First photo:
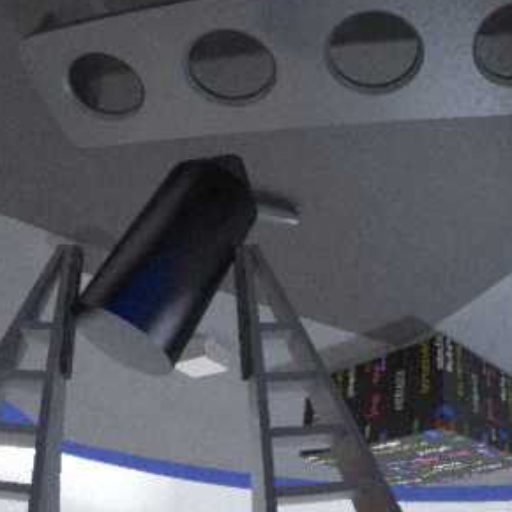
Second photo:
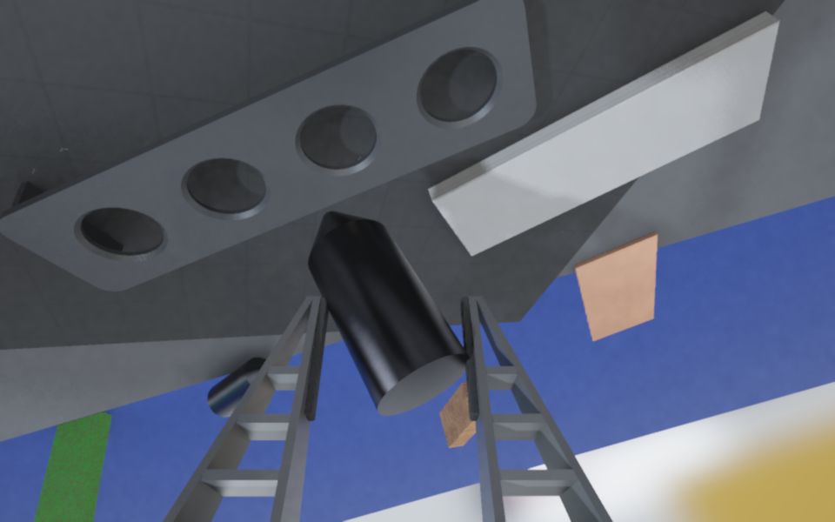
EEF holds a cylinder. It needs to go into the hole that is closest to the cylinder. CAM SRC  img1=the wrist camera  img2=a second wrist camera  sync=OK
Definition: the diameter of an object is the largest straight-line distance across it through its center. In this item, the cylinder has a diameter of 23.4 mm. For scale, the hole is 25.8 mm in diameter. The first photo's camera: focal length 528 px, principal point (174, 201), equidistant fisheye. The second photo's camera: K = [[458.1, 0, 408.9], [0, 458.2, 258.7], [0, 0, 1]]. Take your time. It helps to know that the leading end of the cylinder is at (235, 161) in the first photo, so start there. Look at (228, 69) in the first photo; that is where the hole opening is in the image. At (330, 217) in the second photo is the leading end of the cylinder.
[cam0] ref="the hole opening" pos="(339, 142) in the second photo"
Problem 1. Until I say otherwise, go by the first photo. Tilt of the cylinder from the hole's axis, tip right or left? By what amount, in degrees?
Right, 15 degrees
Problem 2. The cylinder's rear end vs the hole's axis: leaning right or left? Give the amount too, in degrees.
Left, 15 degrees
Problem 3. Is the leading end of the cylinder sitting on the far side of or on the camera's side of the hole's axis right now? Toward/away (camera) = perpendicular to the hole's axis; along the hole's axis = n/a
Far side
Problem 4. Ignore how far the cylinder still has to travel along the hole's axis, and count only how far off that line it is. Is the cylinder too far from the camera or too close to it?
Too far from the camera, by 1.5 mm.
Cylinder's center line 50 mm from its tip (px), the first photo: (134, 319)
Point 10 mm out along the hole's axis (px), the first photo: (223, 90)
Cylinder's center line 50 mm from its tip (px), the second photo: (412, 363)
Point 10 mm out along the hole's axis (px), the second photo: (343, 162)
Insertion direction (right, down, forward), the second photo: [-0.22, -0.77, 0.59]
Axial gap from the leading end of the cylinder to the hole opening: 35.0 mm
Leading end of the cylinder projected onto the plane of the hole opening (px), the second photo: (318, 140)
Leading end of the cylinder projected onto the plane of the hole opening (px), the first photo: (250, 78)
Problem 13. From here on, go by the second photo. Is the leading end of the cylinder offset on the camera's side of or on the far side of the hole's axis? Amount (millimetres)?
Camera's side, 2.1 mm
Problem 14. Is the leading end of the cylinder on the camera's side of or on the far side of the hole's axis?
Camera's side
